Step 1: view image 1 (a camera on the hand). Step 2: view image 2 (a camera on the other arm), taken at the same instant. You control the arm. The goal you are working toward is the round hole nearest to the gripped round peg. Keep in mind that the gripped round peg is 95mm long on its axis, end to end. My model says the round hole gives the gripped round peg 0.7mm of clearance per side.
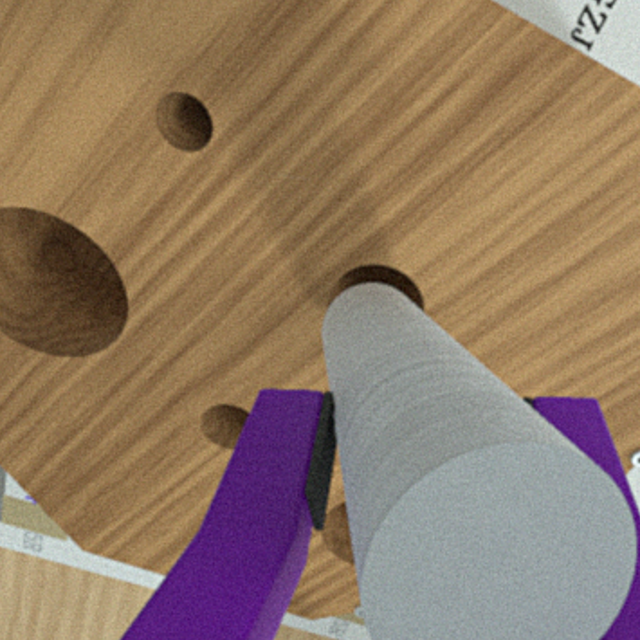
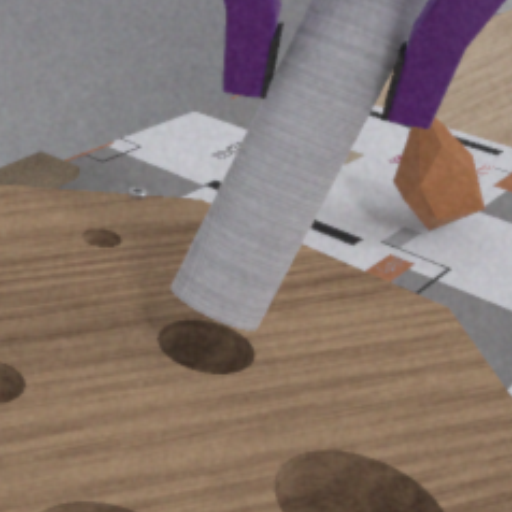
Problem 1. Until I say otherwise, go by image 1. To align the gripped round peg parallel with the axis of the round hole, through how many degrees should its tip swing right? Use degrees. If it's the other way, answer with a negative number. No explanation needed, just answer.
9
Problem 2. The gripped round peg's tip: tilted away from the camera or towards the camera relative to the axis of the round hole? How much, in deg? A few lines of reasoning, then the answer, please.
Tip at [371, 332]
50 mm back along its center line: [408, 399]
If it were straight, that would be at [341, 479]
The difference has a component of 77.5 px towards the camera
At about 4.68 px/mm, that's 77.5 / 4.68 = 16.6 mm
Its rear end leans asin(16.6 / 50) = 19° that way, so its tip points away from the camera
So: 19° away
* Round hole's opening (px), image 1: [376, 309]
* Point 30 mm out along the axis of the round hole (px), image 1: [363, 372]
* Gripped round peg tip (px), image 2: [214, 306]
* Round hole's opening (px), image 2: [205, 345]
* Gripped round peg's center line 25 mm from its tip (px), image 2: [257, 220]
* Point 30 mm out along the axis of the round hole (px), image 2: [226, 247]
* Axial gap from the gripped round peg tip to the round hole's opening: 12.3 mm
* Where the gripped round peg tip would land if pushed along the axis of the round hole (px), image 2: [205, 345]
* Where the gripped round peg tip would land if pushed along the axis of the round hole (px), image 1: [376, 309]
